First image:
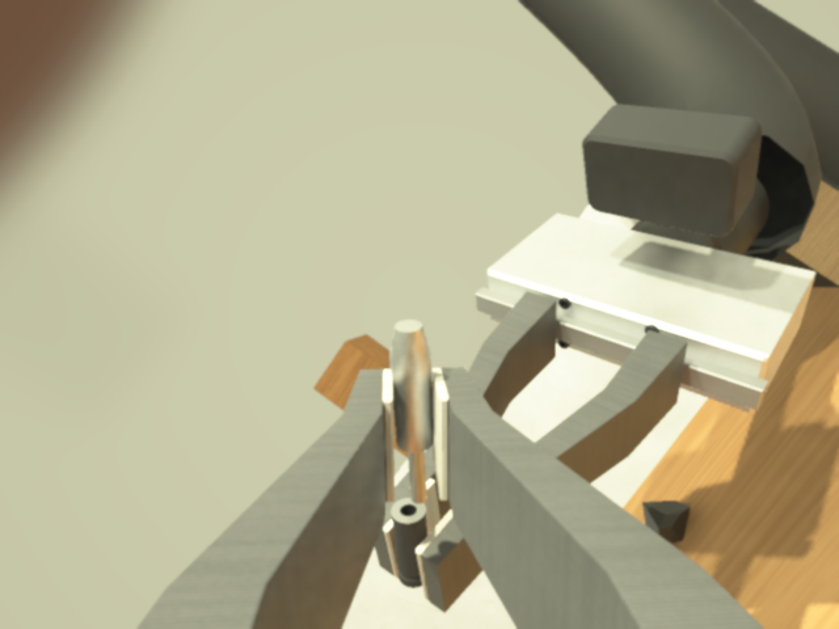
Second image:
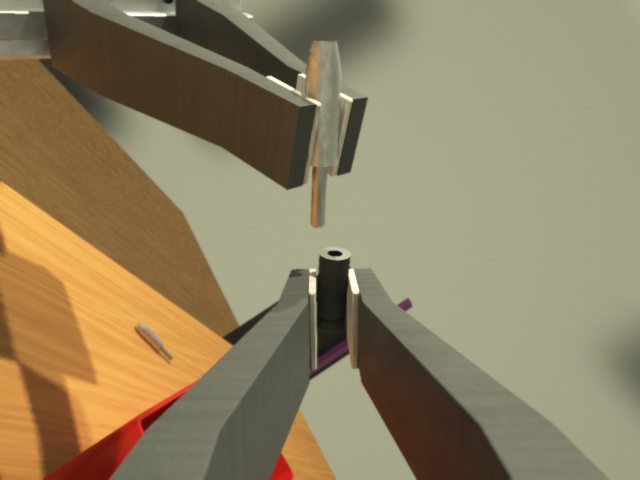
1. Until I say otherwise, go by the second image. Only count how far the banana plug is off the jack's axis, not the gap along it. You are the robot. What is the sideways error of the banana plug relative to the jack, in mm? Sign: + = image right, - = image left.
-5 mm
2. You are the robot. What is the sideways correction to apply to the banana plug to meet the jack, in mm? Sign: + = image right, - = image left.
+5 mm
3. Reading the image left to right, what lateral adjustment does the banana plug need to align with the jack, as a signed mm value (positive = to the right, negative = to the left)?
+5 mm
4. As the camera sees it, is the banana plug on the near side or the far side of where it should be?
the far side
